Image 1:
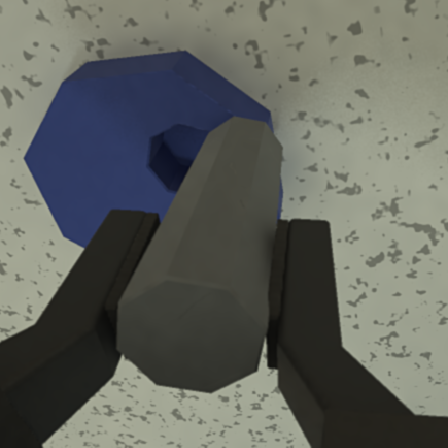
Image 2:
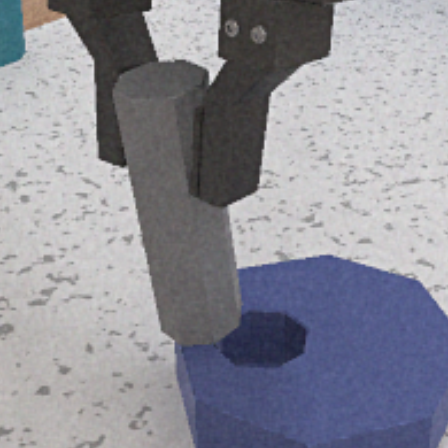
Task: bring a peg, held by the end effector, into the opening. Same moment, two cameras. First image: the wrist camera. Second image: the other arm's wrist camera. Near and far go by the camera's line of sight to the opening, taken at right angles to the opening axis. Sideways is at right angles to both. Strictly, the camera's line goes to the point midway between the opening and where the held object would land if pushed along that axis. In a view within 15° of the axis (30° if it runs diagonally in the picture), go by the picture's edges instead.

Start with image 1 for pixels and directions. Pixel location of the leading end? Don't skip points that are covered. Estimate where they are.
[244, 153]
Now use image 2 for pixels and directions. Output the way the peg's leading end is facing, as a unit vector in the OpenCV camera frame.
[0.06, 0.89, 0.45]
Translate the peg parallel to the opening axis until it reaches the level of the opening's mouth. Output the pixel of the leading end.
[202, 323]
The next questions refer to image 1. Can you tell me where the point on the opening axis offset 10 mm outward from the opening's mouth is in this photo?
[181, 179]
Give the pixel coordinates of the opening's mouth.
[189, 163]
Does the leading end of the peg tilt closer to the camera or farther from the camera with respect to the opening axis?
Farther
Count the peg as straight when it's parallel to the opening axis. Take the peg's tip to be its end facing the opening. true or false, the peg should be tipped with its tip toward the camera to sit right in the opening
true
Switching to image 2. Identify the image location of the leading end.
[202, 318]
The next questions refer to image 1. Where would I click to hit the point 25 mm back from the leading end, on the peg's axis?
[234, 187]
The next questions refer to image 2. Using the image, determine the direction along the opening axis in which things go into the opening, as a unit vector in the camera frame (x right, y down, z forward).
[-0.04, 0.93, 0.35]
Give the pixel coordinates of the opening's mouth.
[262, 336]
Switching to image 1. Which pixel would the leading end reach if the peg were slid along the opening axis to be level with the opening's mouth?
[244, 150]
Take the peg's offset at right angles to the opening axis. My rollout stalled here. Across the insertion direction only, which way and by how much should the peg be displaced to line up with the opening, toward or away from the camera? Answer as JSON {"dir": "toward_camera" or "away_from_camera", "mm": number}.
{"dir": "away_from_camera", "mm": 11.9}
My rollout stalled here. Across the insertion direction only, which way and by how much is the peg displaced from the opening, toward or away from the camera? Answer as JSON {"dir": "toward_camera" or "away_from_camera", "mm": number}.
{"dir": "toward_camera", "mm": 11.9}
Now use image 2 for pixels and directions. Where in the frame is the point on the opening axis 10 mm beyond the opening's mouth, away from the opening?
[262, 309]
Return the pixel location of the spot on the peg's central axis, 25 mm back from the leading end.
[191, 252]
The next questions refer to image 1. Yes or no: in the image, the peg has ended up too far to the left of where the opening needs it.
No
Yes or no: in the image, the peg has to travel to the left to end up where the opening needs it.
Yes
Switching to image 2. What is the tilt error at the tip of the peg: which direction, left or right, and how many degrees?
Right, 6°
